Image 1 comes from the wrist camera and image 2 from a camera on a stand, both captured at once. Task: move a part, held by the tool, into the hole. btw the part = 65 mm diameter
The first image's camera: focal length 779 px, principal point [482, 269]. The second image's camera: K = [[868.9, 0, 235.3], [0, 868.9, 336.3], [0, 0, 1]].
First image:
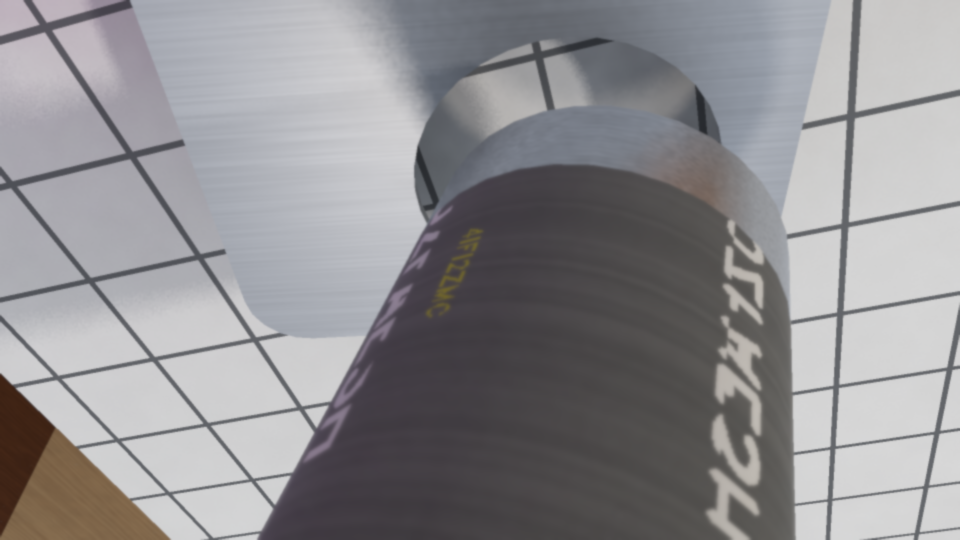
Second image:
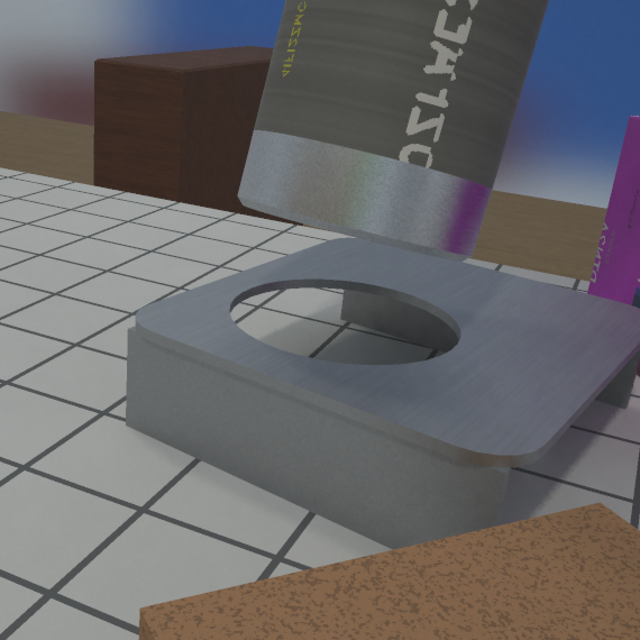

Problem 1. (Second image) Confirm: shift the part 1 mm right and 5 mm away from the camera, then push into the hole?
Not yet. Tilt the part's rear end 8 degrees left and 13 degrees towards the camera, pivoting on its leading end. Then make that move, and push it straight in.
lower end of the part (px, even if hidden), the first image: [605, 253]
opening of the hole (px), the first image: [566, 181]
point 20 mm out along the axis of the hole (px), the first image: [574, 239]
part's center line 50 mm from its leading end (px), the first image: [551, 470]
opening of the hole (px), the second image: [344, 316]
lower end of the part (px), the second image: [351, 232]
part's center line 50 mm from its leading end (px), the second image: [402, 46]
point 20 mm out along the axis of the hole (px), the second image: [352, 250]
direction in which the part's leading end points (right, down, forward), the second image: [-0.24, 0.95, 0.18]
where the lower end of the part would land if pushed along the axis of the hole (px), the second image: [340, 323]
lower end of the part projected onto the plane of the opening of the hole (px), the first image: [591, 173]
